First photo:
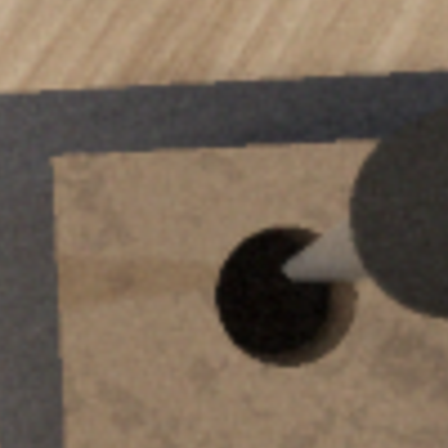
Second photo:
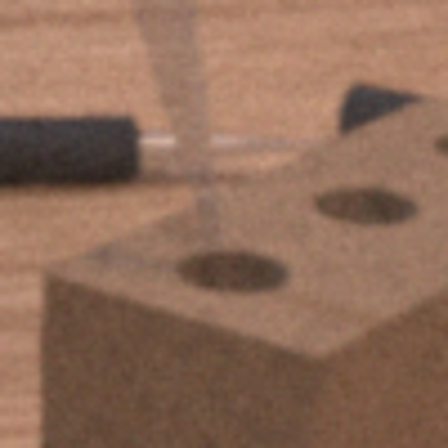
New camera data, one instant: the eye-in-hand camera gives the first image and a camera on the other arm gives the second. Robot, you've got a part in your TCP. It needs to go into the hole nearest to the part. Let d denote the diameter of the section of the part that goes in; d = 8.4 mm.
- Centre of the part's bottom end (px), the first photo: (293,269)
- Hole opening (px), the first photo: (286,296)
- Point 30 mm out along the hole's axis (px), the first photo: (303,298)
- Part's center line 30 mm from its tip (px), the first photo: (407,231)
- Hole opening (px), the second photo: (232,271)
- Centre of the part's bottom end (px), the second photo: (217,246)
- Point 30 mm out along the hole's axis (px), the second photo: (244,6)
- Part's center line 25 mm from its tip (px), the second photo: (168,22)
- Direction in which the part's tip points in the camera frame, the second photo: [0.14, 0.92, 0.38]
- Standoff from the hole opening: 3 mm
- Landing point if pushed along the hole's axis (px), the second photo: (215,276)
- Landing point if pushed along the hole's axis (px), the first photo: (291,269)

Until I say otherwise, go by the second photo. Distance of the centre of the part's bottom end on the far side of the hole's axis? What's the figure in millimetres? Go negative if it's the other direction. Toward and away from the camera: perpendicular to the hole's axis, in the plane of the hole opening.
-2

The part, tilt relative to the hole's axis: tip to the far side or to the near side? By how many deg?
Near side, 4°

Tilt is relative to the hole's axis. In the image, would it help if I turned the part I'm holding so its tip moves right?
No

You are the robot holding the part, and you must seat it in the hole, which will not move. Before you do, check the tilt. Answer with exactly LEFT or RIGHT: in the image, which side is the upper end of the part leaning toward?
LEFT

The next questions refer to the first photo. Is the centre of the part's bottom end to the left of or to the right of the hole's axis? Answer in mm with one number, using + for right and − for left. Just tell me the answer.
1
